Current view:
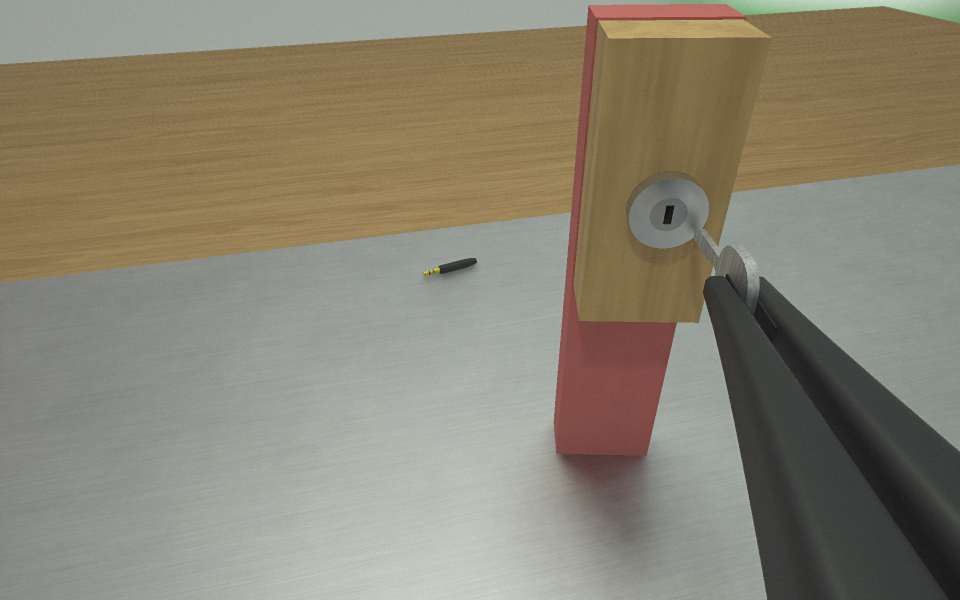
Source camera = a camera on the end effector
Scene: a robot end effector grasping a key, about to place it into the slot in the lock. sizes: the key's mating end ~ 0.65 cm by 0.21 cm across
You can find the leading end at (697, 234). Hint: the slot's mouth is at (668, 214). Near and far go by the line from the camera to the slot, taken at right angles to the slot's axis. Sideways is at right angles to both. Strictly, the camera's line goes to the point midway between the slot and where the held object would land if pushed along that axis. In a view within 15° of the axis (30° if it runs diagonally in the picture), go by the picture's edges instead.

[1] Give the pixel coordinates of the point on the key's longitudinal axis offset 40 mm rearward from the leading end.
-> (741, 296)

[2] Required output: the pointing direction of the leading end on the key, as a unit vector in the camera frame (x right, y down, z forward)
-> [0.00, -0.53, 0.85]

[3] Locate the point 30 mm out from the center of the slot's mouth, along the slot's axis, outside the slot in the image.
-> (690, 262)

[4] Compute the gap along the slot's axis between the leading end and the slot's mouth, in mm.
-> 2 mm

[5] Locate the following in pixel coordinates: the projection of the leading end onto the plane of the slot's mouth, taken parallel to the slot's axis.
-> (695, 230)

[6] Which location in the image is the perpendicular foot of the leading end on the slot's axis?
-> (670, 218)

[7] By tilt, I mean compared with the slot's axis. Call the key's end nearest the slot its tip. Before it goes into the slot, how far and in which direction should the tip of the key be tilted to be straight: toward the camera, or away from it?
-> 2° toward the camera

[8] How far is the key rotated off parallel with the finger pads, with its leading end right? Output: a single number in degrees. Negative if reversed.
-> -1

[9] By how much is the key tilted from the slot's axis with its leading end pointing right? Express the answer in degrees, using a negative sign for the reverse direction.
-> -4

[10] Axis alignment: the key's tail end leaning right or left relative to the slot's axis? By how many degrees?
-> Right, 4°

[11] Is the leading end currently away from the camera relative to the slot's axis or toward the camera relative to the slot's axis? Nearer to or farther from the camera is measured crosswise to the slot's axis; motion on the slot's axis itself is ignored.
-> Away

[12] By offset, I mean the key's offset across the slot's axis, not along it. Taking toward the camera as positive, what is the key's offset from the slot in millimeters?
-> -10 mm

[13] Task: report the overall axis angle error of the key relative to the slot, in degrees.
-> 4°
